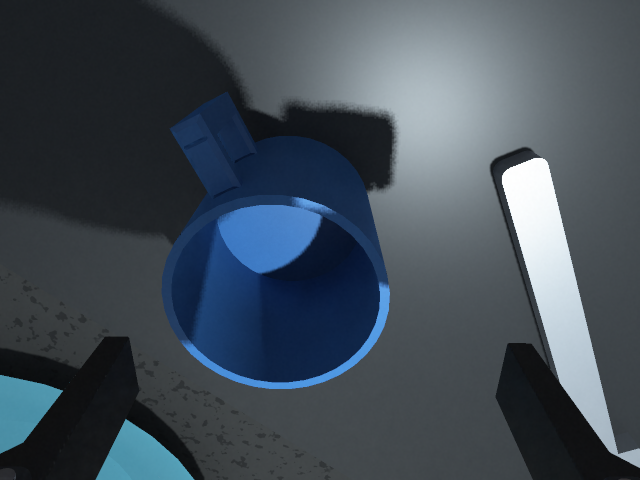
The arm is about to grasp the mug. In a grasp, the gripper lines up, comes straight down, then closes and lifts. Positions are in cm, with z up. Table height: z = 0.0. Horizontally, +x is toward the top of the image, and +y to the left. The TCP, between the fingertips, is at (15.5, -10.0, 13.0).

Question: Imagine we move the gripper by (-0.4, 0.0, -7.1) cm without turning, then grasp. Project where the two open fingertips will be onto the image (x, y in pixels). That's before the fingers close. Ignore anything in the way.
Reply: (199, 258) and (441, 262)

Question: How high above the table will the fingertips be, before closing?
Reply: 5.9 cm

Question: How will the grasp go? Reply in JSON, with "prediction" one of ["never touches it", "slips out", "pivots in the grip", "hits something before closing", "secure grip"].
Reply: {"prediction": "hits something before closing"}
